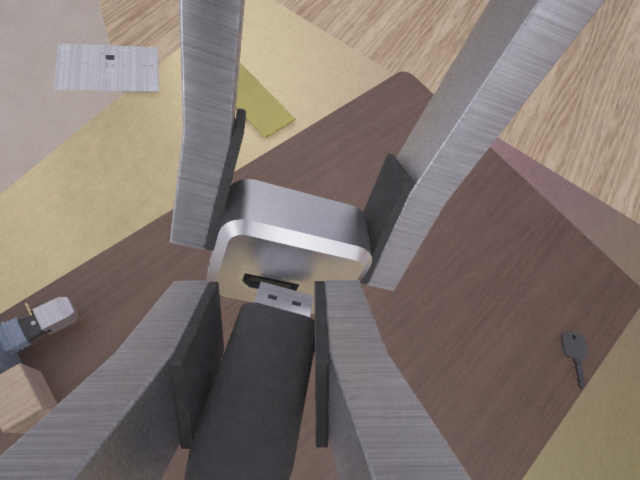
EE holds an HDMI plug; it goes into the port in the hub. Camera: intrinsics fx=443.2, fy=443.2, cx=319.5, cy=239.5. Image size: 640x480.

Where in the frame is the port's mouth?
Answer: (270, 284)
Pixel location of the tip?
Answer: (286, 293)
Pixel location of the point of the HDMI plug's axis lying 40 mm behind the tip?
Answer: (244, 447)
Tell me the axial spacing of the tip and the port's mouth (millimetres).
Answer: 2.9 mm
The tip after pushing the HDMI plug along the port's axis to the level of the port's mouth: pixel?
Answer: (286, 284)
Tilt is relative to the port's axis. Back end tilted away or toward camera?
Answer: toward
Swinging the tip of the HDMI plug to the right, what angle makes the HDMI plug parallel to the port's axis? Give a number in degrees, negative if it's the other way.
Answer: -10
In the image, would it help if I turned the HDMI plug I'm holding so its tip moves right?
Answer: No
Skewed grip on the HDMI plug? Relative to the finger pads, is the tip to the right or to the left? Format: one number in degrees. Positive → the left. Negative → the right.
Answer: -9
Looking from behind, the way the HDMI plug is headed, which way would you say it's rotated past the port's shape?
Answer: Counterclockwise.
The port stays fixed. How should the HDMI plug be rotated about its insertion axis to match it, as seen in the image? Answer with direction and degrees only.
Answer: clockwise 7 degrees
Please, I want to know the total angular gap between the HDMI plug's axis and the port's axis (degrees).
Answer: 11°
